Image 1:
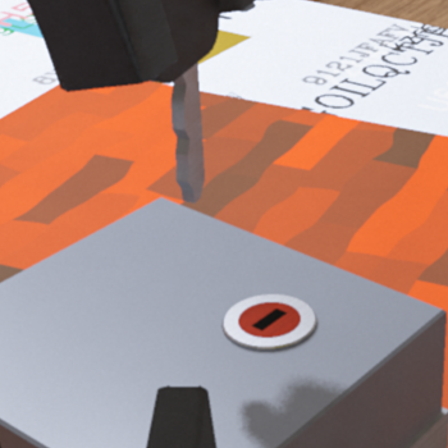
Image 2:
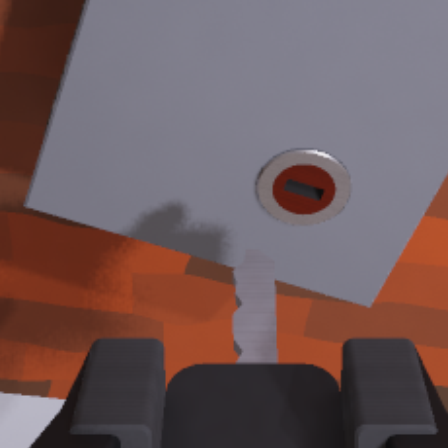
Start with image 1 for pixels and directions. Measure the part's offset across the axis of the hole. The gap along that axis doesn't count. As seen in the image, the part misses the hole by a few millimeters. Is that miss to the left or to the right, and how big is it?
To the left, 14.1 mm
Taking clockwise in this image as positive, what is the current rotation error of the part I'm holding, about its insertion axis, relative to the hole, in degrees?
-20°
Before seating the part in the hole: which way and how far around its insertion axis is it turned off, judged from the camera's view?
counterclockwise 20°
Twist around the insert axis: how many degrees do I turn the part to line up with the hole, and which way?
20°, clockwise
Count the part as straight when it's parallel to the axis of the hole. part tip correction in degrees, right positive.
2
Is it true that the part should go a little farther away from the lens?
Yes
